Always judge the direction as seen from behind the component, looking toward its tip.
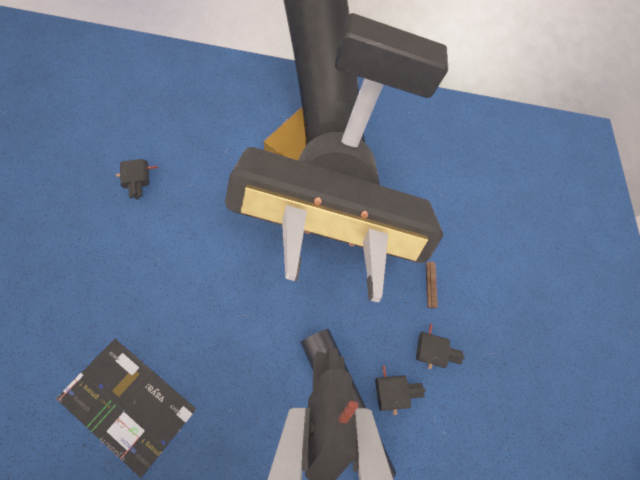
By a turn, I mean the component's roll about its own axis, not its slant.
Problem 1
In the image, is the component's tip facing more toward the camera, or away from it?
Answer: Away
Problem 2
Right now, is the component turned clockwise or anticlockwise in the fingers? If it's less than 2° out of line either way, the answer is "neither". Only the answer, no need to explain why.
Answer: Clockwise
